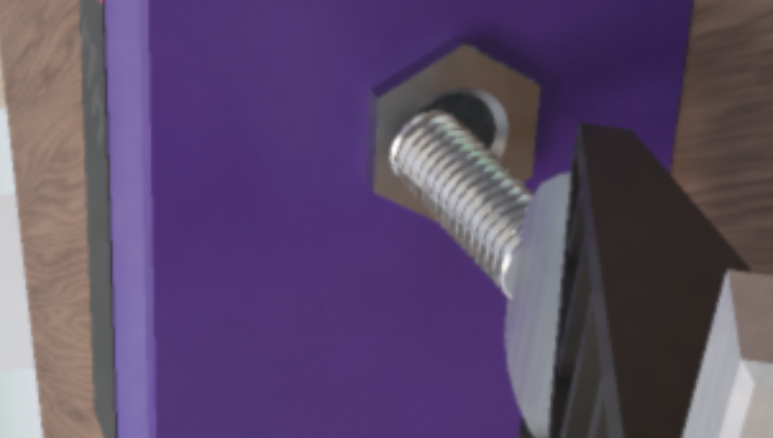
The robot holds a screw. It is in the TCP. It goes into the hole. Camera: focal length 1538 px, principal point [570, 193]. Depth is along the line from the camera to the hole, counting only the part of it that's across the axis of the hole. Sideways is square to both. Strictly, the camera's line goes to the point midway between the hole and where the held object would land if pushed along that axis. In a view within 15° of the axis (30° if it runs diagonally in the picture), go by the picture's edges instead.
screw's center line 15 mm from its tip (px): [490, 212]
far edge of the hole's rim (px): [484, 166]
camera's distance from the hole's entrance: 18.4 cm
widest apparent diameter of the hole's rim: 91 px
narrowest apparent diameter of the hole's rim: 77 px
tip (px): [426, 146]
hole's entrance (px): [457, 138]
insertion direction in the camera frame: [-0.43, -0.40, 0.81]
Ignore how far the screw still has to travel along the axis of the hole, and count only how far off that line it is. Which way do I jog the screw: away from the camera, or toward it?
away
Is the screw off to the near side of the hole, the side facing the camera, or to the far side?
near
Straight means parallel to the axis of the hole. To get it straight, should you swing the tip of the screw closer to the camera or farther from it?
farther
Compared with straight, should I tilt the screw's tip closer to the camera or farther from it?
Farther from the camera.
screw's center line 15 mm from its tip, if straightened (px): [474, 197]
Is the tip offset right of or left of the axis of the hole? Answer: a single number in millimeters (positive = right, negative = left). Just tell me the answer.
-3.3
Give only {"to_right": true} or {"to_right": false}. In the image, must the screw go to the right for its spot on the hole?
{"to_right": true}
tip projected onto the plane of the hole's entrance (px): [422, 142]
